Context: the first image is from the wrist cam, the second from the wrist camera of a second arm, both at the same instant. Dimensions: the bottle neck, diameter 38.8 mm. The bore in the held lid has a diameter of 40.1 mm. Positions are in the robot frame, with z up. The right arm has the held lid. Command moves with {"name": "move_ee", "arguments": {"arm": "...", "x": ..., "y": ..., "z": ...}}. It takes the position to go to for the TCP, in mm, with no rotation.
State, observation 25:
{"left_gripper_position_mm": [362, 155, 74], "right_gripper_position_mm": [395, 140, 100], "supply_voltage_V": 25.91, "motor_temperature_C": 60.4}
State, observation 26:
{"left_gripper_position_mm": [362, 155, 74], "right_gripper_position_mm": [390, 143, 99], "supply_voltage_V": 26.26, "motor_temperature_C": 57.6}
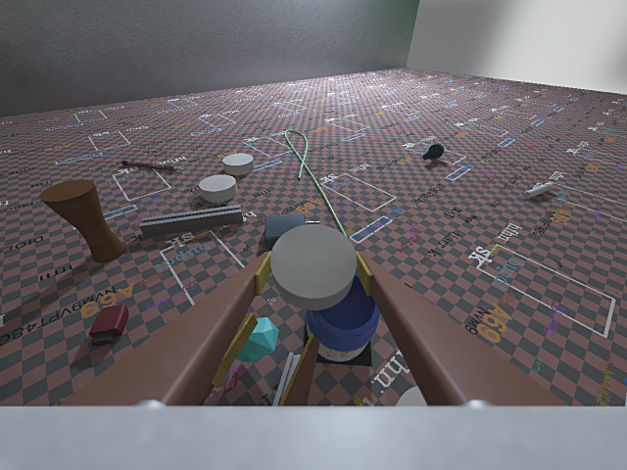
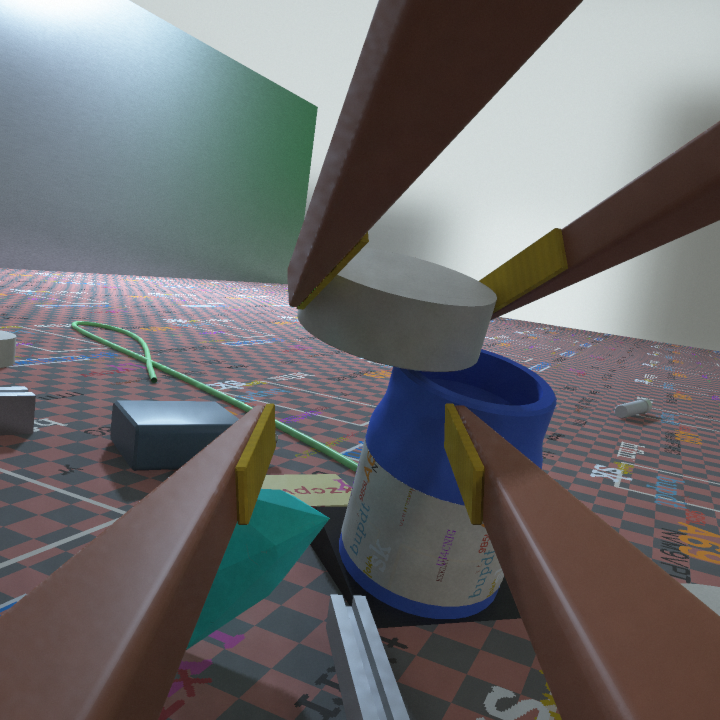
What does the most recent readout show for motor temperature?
57.6 C

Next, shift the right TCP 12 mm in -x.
{"name": "move_ee", "arguments": {"arm": "right", "x": 378, "y": 143, "z": 99}}

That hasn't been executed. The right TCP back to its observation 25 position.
{"name": "move_ee", "arguments": {"arm": "right", "x": 395, "y": 140, "z": 100}}
